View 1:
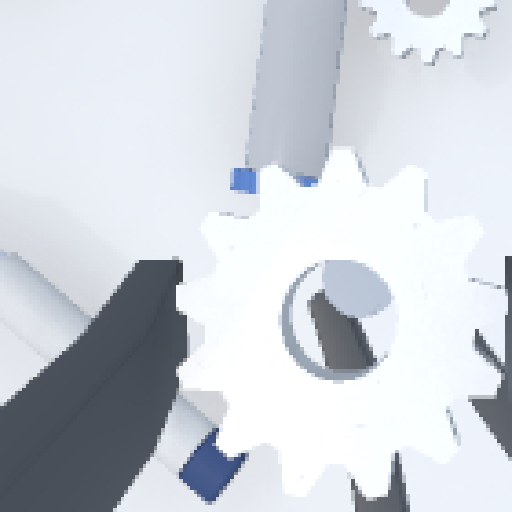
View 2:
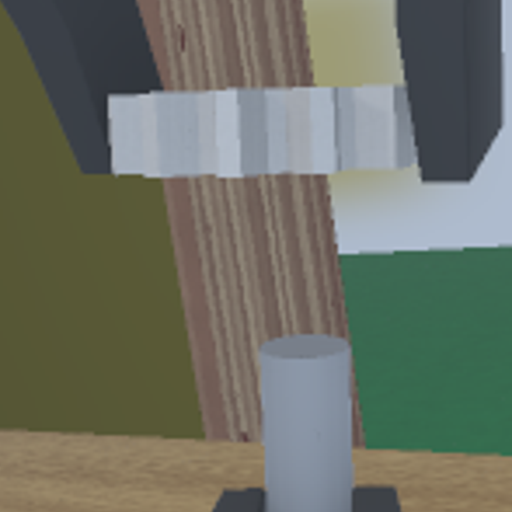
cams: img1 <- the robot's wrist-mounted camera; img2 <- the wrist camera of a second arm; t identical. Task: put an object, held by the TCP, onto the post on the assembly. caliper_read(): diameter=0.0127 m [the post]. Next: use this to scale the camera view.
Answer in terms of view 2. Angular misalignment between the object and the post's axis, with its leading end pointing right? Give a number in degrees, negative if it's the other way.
0

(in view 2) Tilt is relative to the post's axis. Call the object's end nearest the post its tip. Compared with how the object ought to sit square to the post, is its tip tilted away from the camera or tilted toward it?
Toward it

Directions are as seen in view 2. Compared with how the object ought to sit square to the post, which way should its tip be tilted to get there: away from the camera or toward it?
Away from the camera

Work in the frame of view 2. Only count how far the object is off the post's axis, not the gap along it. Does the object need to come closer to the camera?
No.

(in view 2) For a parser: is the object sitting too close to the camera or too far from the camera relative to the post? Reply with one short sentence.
It is too close to the camera.

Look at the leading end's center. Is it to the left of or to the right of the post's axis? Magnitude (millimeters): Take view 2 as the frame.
Left, 2.1 mm

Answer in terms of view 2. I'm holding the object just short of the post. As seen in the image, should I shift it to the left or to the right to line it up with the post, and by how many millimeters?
To the right, 2.1 mm
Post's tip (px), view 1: (360, 277)
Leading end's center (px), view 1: (345, 314)
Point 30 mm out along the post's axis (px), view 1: (349, 294)
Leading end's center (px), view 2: (282, 165)
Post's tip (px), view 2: (304, 346)
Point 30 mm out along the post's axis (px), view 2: (297, 132)
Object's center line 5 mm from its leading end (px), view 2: (281, 127)
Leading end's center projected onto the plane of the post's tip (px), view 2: (290, 351)
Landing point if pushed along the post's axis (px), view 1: (356, 297)
